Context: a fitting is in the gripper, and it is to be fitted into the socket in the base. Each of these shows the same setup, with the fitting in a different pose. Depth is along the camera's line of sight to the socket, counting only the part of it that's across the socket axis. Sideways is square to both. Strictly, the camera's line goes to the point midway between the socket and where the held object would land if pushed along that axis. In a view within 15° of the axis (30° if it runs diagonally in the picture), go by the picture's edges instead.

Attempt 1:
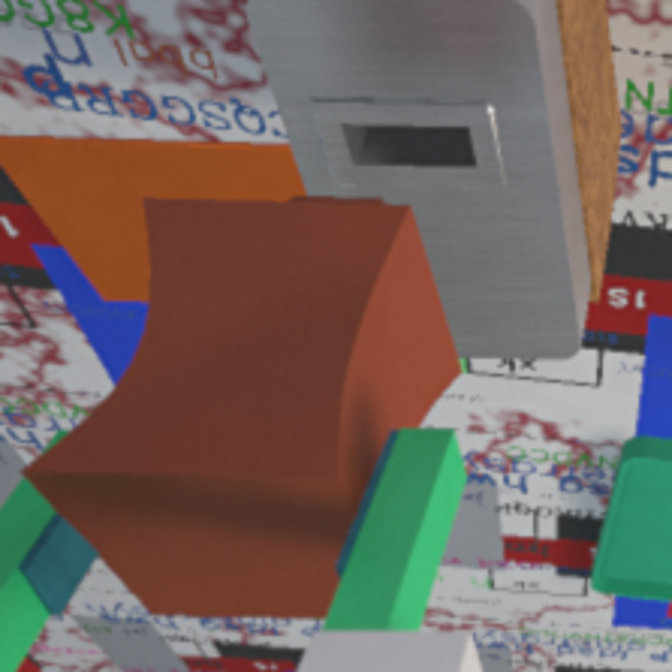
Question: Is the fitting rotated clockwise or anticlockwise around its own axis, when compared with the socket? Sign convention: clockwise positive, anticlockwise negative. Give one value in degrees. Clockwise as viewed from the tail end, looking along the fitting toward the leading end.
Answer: 0

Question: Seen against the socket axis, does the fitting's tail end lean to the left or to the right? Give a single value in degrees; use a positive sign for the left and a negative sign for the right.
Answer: -3

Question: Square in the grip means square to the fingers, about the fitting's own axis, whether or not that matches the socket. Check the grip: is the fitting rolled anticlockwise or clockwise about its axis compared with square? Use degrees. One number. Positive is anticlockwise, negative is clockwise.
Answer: -2

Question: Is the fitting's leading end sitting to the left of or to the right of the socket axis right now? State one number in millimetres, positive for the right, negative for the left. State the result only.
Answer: -6.4

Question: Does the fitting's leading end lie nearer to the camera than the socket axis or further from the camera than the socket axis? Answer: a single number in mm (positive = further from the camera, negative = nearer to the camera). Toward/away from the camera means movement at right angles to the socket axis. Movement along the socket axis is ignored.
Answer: -2.4

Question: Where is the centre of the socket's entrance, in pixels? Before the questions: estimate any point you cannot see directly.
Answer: (410, 146)

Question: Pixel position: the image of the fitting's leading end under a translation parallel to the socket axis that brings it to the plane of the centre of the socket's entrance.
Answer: (379, 120)

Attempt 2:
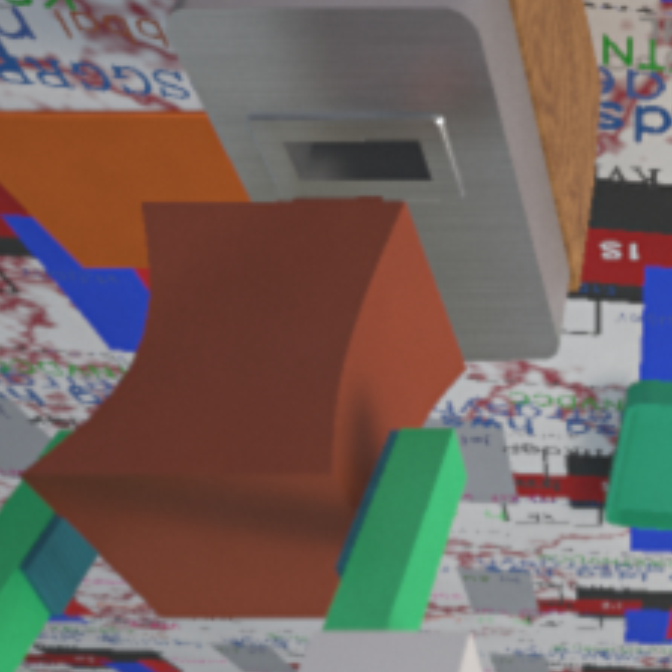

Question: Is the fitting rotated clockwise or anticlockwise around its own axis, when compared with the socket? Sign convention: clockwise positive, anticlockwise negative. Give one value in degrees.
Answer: 0

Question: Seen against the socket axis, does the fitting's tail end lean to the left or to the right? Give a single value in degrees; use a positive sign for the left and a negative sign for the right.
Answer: 0

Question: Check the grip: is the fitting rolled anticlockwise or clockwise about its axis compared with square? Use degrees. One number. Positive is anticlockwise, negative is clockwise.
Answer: 0

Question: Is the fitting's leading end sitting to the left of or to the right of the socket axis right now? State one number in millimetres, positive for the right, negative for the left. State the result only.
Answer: 0.0

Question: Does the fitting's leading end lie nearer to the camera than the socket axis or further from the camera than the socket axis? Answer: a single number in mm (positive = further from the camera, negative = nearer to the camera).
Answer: 0.0

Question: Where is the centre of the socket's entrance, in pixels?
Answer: (358, 161)

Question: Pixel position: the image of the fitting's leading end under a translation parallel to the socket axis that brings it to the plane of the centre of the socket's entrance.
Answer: (358, 161)

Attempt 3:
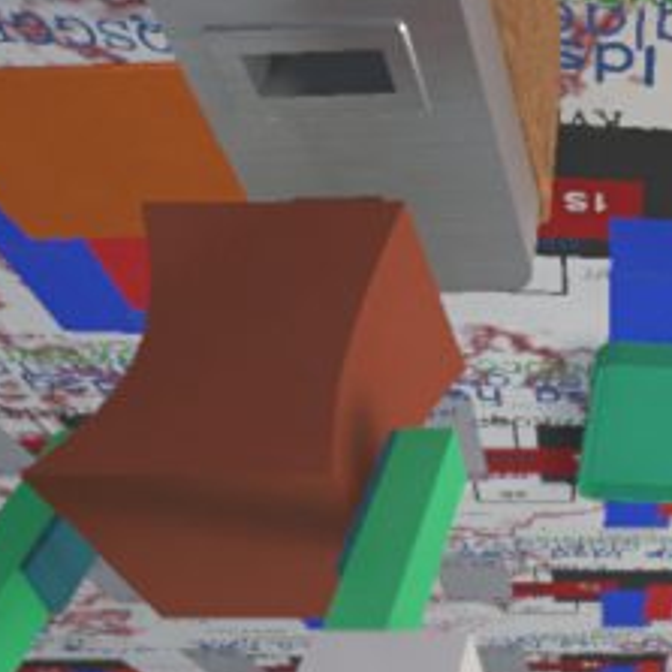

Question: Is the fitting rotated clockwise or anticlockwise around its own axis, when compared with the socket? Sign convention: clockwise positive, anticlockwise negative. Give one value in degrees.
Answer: 0

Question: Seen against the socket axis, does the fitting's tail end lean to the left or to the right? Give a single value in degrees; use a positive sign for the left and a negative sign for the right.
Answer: 3

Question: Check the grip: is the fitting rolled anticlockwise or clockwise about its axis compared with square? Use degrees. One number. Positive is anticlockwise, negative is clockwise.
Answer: 0

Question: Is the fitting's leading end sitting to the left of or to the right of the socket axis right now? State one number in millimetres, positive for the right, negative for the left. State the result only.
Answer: 8.5

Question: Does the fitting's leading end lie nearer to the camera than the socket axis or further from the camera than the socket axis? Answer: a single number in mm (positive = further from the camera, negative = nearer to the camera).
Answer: 8.5

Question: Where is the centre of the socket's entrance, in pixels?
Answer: (319, 74)

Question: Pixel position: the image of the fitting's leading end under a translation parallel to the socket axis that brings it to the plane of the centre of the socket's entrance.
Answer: (361, 130)

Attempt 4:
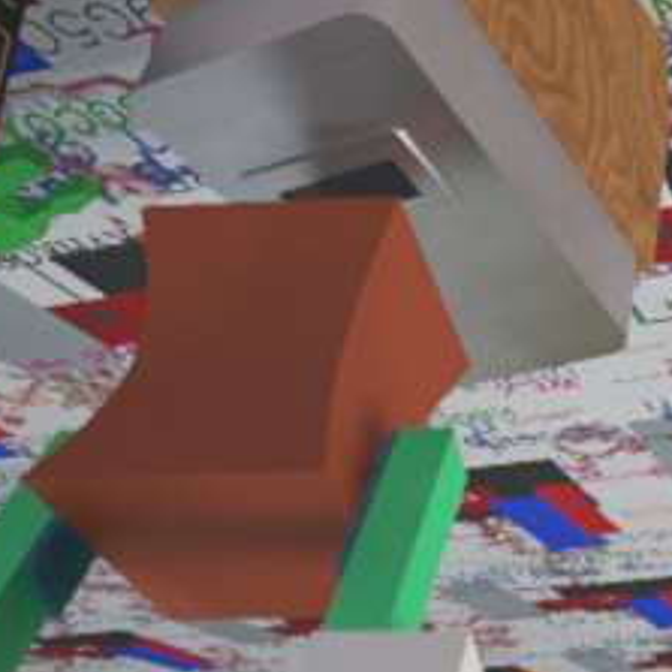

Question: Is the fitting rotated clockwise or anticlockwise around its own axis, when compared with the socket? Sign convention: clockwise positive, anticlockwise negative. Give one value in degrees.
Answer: 18

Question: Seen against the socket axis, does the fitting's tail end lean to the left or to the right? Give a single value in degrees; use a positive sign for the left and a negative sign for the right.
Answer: 0

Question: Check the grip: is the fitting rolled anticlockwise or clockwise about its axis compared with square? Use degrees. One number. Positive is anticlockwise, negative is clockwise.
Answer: 2

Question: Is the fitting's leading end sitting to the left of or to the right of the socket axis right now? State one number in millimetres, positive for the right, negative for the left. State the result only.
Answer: -0.1

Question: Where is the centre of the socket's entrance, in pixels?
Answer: (350, 194)

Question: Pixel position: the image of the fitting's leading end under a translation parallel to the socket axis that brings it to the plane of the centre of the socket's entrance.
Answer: (349, 194)
